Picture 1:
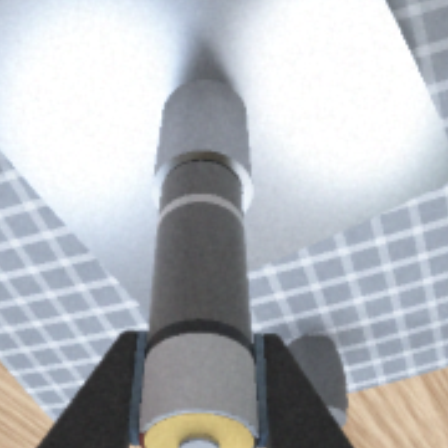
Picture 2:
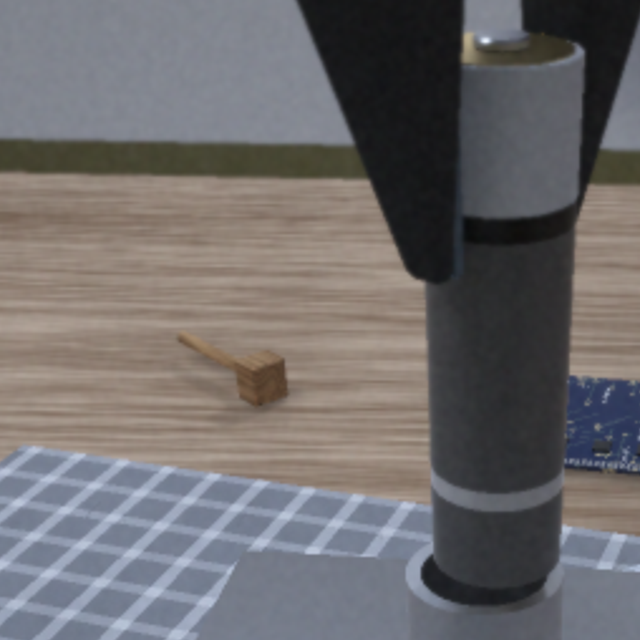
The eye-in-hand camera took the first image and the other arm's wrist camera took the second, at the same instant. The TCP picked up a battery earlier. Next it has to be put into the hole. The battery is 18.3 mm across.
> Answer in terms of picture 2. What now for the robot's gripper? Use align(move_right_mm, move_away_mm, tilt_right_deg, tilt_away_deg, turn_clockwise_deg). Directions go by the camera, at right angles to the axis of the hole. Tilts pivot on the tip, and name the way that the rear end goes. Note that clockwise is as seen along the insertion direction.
align(-1.8, 1.1, -1, 2, 0)
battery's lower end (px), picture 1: (201, 194)
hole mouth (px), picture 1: (202, 192)
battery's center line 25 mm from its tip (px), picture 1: (200, 269)
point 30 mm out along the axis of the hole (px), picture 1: (199, 285)
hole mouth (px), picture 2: (484, 571)
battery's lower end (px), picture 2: (496, 554)
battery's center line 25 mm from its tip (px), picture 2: (498, 391)
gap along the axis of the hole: 3.4 mm
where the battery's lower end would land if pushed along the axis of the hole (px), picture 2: (496, 575)
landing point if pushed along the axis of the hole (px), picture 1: (201, 185)
